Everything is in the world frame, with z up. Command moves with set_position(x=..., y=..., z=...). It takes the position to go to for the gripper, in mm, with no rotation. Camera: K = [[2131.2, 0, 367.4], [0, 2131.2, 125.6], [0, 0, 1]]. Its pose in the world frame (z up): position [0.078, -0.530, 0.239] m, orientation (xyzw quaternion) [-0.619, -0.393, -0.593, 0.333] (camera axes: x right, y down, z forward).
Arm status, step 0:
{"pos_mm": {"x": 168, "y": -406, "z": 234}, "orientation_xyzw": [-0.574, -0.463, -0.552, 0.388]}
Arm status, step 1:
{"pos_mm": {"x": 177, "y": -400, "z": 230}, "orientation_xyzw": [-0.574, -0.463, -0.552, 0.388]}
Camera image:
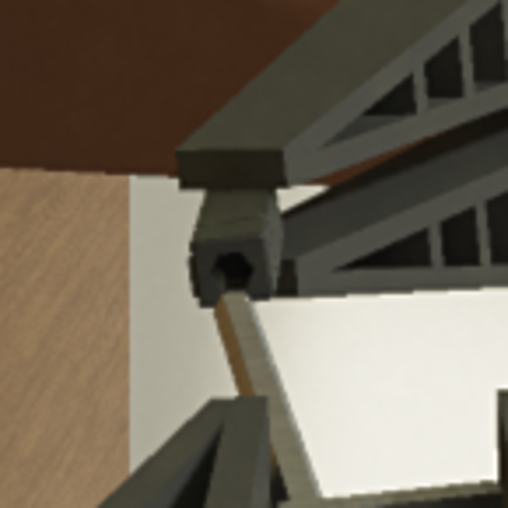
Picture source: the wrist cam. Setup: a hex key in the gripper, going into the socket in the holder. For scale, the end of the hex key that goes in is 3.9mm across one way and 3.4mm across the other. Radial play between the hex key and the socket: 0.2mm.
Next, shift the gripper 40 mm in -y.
set_position(x=177, y=-440, z=230)
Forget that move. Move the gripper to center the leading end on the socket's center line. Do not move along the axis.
set_position(x=177, y=-400, z=229)
